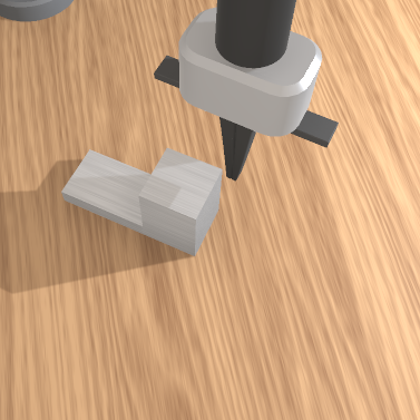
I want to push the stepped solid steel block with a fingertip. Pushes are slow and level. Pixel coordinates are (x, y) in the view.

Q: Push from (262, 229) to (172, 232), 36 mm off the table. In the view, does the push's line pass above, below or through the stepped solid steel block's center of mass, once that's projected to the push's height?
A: Below it

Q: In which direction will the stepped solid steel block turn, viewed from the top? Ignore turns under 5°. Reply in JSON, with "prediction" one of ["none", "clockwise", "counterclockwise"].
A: {"prediction": "clockwise"}
